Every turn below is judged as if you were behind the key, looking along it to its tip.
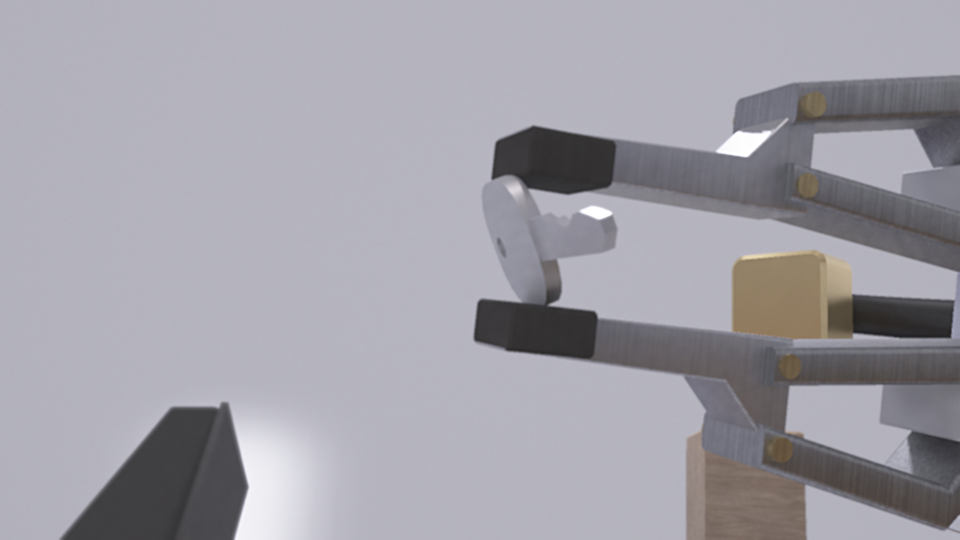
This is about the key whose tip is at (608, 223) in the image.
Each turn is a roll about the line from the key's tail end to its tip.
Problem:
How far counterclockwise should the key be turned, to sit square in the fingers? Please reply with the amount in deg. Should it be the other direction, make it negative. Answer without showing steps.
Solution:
+27
